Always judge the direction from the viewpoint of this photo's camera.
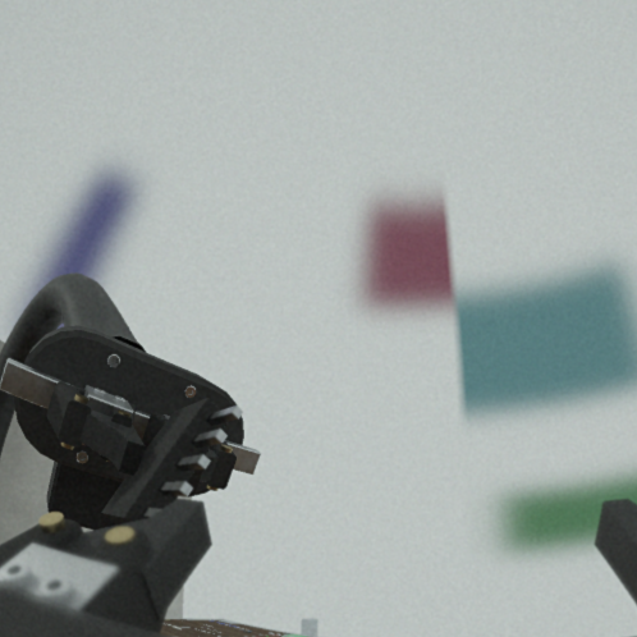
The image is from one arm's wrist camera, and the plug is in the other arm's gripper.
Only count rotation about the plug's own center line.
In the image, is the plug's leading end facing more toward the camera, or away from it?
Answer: toward
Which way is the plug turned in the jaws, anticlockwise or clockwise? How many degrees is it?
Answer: clockwise, 25°
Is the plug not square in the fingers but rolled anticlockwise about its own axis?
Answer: no
